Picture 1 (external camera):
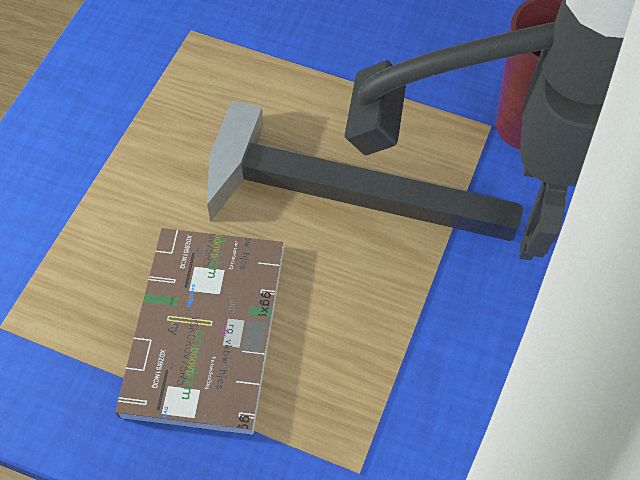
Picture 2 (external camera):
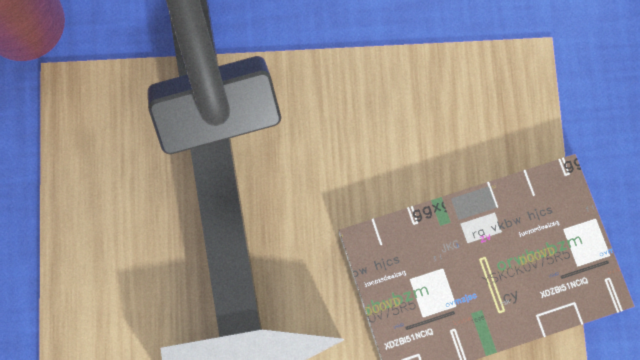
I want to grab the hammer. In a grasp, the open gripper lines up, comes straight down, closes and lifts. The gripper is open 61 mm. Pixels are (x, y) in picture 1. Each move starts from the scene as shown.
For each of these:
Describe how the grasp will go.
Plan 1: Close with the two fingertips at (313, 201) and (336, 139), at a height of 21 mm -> The fingers miss it, and close on air.
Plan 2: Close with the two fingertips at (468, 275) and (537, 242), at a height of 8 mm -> The fingers miss it, and close on air.
